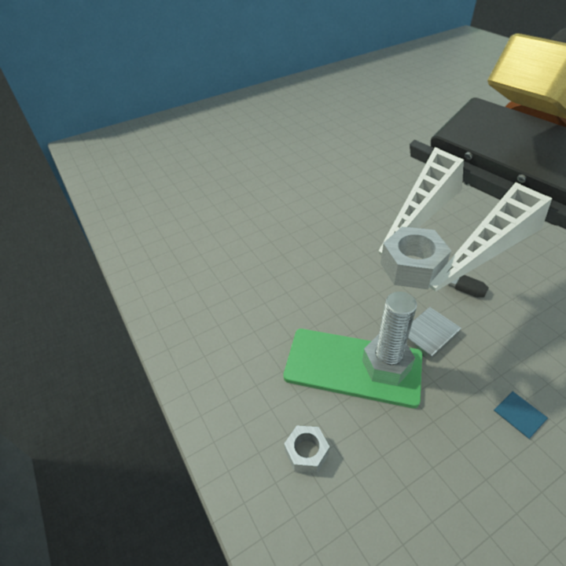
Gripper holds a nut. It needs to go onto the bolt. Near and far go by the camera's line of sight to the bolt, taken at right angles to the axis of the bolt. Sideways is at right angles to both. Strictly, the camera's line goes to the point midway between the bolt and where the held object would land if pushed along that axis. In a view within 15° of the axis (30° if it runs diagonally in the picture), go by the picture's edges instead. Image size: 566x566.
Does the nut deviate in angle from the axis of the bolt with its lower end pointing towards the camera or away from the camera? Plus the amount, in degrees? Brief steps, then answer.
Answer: If it were straight, the nut would be seen about 47° from end-on
It's seen about 45° from end-on
Its top leans 47 - 45 = 2° towards the camera, so its lower end points away from the camera
Final answer: 2° away

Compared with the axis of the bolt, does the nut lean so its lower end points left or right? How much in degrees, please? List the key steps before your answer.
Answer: Lower end at (412, 267)
10 mm back along its center line: (414, 255)
If it were straight, that would be at (415, 255)
The difference has a component of 0.3 px left
At about 1.81 px/mm, that's 0.3 / 1.81 = 0.2 mm
Its top leans asin(0.2 / 10) = 1° that way, so its lower end points right
Final answer: 1° right

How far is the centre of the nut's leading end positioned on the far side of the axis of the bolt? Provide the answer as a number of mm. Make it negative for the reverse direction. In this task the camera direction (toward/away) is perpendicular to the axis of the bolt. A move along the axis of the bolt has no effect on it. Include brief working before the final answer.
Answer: Lower end at (412, 267), bolt at (401, 302)
Gap along the axis ≈ 29.6 mm
Pushed straight on, it lands at (404, 300)
Its miss has a component of 1.9 px away from the camera
Scale that way ≈ 1.15 px/mm
Offset = 1.9 / 1.15 = 1.7 mm
Final answer: 1.7

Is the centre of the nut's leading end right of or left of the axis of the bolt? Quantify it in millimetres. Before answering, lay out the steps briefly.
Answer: Lower end at (412, 267), bolt at (401, 302)
Gap along the axis ≈ 29.6 mm
Pushed straight on, it lands at (404, 300)
Its miss has a component of 2.0 px right
Scale that way ≈ 1.62 px/mm
Offset = 2.0 / 1.62 = 1.2 mm
Final answer: 1.2 mm right

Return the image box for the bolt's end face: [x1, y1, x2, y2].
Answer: [387, 291, 416, 312]

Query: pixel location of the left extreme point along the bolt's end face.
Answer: (387, 298)

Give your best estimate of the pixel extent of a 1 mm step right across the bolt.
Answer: 1.6

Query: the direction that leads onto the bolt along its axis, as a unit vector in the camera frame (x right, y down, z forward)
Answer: [0.05, 0.69, 0.73]

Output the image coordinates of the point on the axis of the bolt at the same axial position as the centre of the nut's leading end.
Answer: (409, 269)
